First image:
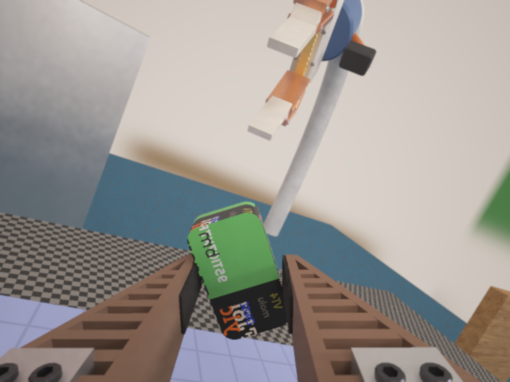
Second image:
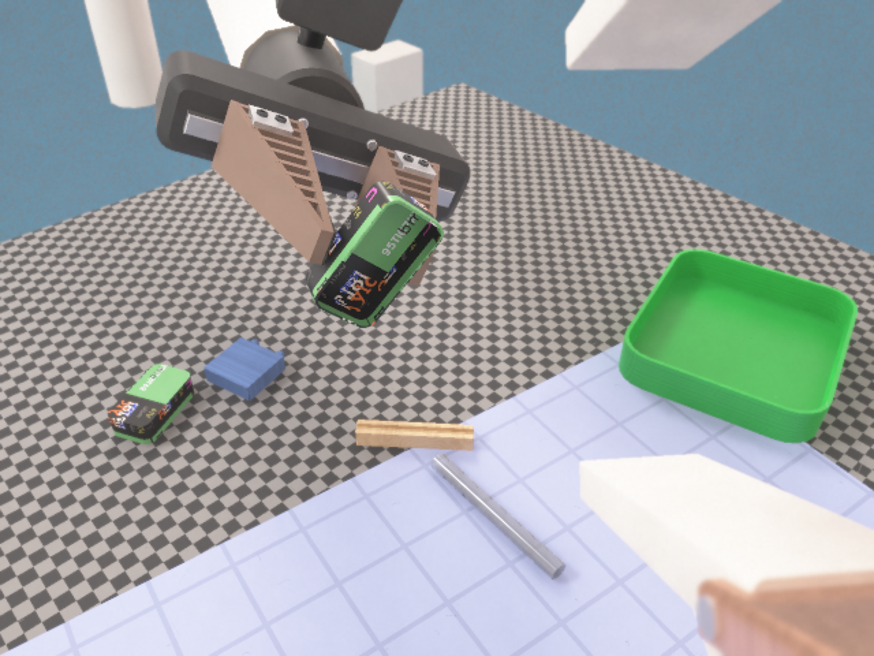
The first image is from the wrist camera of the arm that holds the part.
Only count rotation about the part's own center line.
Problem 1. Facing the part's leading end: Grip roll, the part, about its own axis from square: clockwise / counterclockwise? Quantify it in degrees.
16° clockwise
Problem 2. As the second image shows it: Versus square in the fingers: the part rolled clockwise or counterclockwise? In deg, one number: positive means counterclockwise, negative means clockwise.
-16
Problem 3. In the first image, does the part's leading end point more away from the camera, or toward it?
away
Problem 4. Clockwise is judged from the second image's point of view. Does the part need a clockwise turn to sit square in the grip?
no
